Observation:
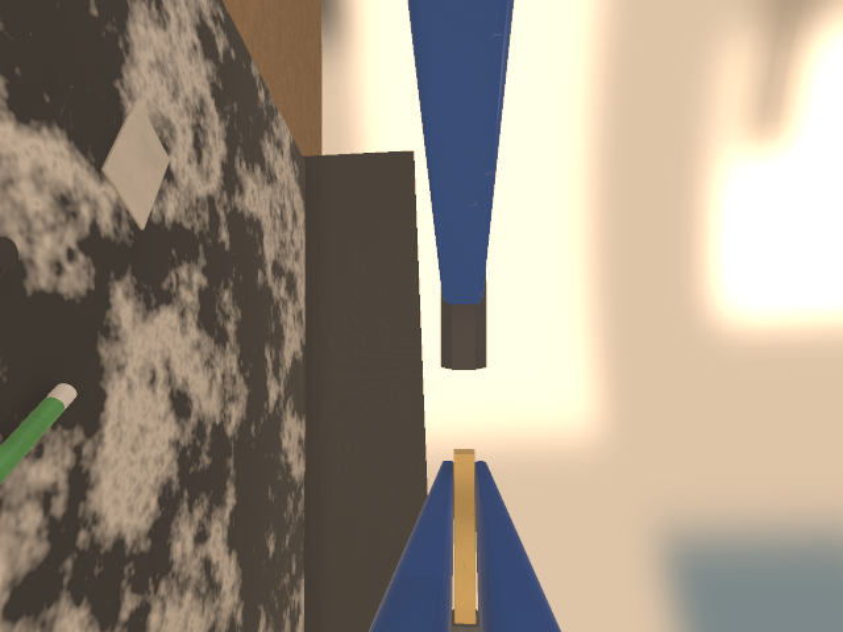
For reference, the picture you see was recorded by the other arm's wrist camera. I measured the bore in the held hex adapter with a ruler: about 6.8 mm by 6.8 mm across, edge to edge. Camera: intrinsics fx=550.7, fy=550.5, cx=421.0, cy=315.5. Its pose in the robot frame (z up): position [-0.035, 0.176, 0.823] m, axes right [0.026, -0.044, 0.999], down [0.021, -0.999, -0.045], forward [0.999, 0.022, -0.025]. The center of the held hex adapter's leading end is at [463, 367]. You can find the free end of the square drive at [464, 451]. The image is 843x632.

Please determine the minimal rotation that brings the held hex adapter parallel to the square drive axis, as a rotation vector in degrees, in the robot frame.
[0, 0, 0]
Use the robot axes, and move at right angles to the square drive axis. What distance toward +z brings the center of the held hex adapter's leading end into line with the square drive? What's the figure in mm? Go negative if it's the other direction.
0.0
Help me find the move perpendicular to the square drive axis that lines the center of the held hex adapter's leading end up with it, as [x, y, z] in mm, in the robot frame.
[0.0, 0.0, 0.0]
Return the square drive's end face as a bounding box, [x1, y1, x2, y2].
[453, 449, 474, 454]
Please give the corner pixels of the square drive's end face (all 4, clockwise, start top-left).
[454, 449], [474, 449], [474, 454], [453, 454]
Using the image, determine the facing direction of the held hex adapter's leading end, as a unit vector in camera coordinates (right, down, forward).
[0.01, 1.00, 0.01]
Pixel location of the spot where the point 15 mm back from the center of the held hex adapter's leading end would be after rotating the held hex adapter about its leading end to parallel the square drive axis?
[463, 318]
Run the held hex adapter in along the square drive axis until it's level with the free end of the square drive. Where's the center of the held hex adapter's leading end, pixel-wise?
[464, 451]
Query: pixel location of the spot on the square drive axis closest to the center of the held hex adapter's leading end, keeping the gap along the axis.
[463, 367]
